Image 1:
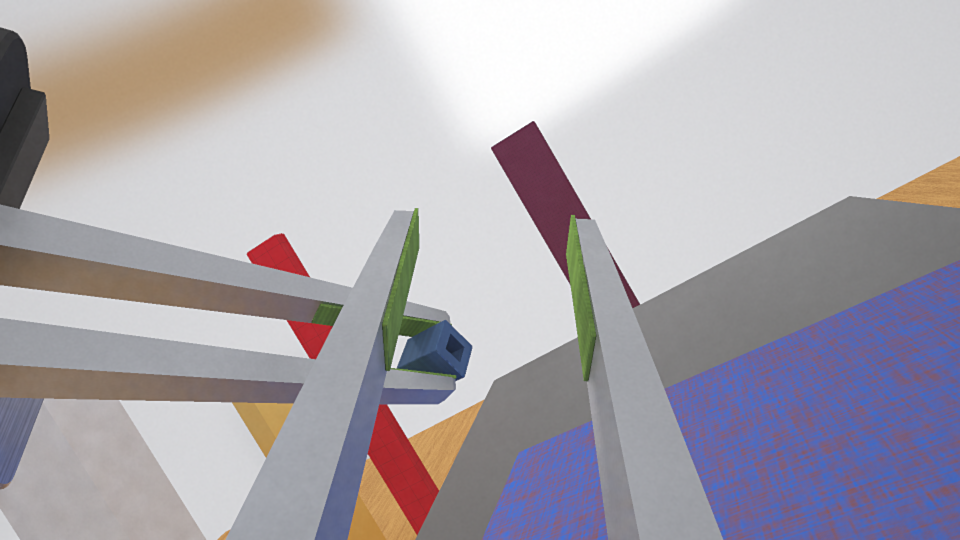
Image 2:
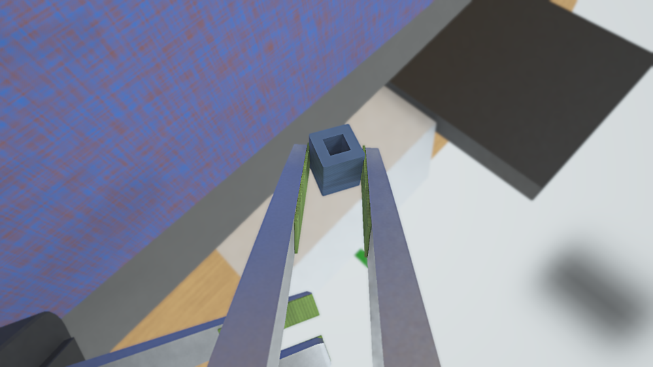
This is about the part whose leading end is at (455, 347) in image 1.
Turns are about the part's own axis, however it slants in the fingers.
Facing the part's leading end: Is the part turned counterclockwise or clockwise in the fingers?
Clockwise

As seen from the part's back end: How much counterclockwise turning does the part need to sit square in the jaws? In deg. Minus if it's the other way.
-23.3

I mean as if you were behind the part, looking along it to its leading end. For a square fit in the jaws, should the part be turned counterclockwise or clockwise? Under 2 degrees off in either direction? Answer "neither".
Clockwise

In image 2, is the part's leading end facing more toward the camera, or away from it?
Away

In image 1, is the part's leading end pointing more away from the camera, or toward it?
Toward

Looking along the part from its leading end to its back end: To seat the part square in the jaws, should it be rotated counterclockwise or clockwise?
Counterclockwise
